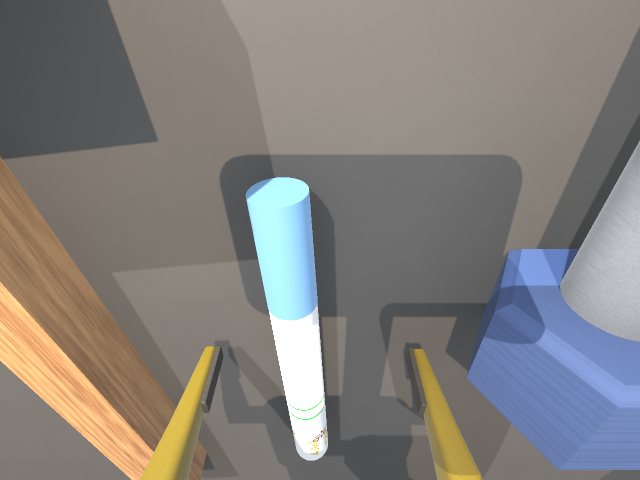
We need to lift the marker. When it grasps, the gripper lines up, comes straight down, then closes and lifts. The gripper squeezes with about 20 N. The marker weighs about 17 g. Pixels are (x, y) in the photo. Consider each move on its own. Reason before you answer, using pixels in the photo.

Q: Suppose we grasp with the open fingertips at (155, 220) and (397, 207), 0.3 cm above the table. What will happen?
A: Way in: clear.
The fingers overlap it by 1.3 cm from their tips.
Width at the pads: 1.5 cm
Once gripped, the pads press on it head-on.
Weight: about 17 g
Center of mass: (300, 356), 6.0 cm horizontally from the middle of where it's gripped
The pads can hold that.
Answer: It's held firmly, and lifts cleanly.

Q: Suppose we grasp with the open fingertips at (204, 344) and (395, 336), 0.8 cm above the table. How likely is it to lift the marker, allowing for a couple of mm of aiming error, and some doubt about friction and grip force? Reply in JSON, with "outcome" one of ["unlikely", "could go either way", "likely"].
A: Way in: clear.
The fingers overlap it by 0.9 cm from their tips.
Width at the pads: 1.5 cm
Once gripped, the pads press on it head-on.
Weight: about 17 g
Center of mass: (300, 356), 0.9 cm horizontally from the middle of where it's gripped
The pads can hold that.
Answer: {"outcome": "likely"}
